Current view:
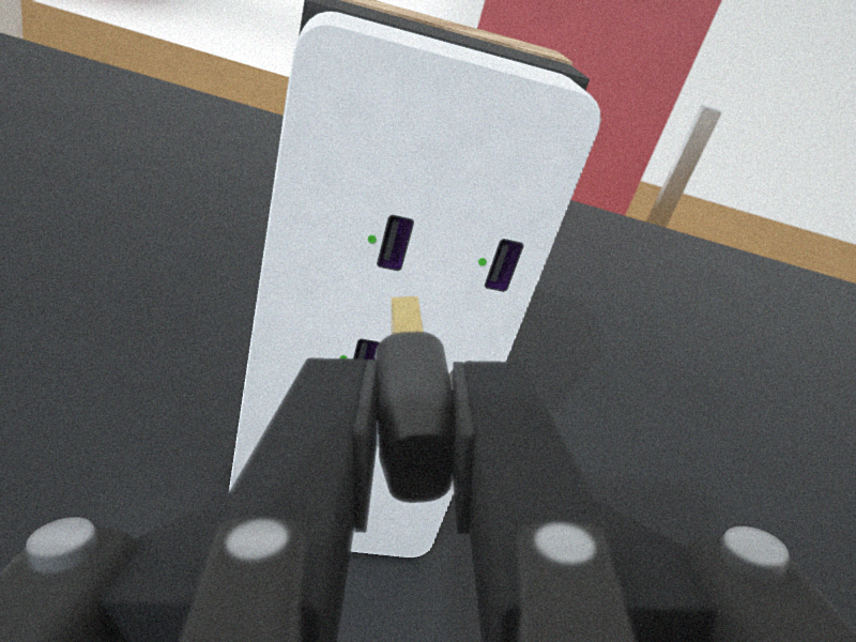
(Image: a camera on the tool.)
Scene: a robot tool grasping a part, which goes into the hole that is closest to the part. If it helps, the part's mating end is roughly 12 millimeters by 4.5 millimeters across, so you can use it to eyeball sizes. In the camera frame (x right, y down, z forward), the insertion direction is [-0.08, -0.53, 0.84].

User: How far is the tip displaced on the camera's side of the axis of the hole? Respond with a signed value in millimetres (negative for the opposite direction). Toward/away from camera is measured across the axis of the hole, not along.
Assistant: 5
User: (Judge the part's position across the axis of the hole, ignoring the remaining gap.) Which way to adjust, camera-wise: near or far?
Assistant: Far.
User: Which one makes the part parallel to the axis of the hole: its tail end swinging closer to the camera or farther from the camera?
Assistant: Closer
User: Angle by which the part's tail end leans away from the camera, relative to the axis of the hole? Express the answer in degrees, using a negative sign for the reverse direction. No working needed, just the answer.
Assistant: 3
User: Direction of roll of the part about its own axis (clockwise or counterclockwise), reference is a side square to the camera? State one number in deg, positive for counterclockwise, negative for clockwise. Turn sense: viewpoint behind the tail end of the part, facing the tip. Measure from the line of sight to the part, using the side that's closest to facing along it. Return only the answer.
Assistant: -5
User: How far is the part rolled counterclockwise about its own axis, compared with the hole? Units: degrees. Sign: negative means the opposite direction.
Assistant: 14
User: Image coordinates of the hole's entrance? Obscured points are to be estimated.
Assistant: (395, 243)
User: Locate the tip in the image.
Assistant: (404, 325)
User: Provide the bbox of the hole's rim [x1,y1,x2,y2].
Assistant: [378, 215, 412, 269]
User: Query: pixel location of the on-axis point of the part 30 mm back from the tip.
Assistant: (419, 458)
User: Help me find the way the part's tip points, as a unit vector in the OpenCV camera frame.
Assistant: [-0.09, -0.57, 0.81]
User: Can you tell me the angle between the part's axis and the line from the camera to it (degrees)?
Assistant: 36 deg
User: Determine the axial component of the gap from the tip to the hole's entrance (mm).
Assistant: 43 mm
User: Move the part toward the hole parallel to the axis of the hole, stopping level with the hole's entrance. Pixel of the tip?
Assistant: (395, 223)
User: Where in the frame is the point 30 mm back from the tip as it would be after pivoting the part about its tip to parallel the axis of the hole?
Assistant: (415, 450)
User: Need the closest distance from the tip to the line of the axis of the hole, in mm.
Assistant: 5 mm
